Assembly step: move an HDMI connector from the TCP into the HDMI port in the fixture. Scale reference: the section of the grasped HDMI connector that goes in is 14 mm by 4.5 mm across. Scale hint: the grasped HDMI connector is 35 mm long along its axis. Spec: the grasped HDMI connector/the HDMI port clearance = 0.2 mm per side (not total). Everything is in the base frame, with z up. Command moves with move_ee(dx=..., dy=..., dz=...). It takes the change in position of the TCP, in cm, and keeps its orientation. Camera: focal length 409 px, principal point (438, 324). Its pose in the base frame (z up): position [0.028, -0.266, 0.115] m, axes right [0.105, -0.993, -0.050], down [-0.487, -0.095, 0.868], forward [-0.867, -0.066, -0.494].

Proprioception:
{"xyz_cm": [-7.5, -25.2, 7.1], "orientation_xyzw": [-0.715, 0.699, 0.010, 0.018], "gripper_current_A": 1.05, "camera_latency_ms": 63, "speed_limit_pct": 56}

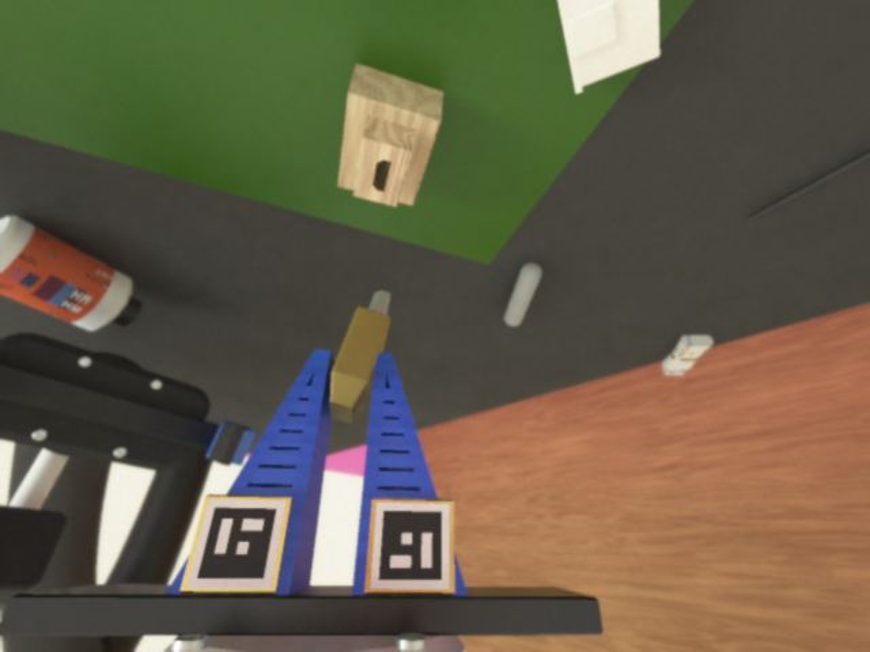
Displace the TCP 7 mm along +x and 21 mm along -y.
move_ee(dx=0.7, dy=-2.1, dz=0.0)
